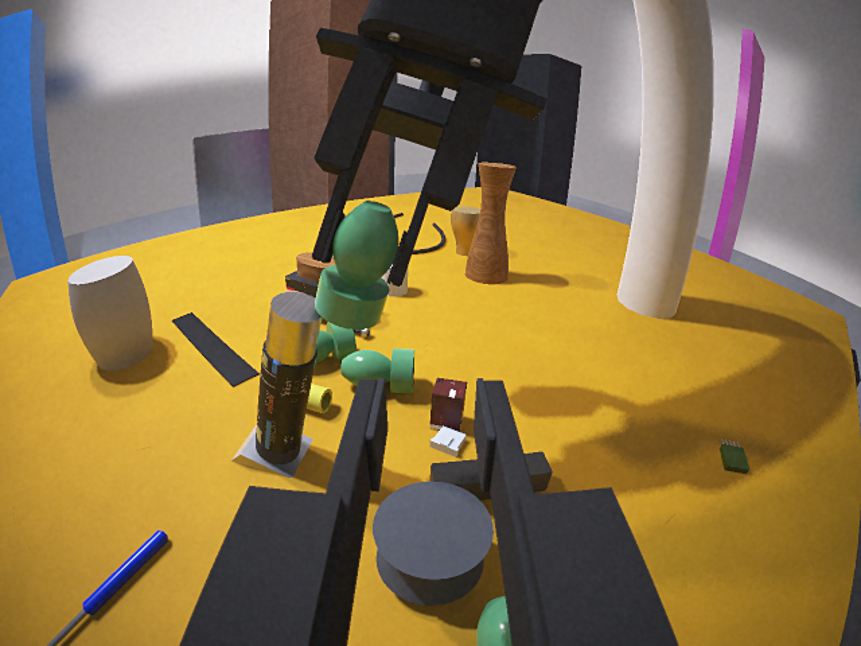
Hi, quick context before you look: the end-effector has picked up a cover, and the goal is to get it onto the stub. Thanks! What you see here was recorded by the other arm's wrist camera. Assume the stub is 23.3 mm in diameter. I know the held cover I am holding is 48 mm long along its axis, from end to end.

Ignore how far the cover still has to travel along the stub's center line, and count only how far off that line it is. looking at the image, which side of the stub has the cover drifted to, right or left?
right
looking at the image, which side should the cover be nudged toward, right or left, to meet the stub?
left
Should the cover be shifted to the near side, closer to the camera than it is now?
Yes
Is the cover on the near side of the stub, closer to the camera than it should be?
No
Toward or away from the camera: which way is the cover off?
Away from the camera
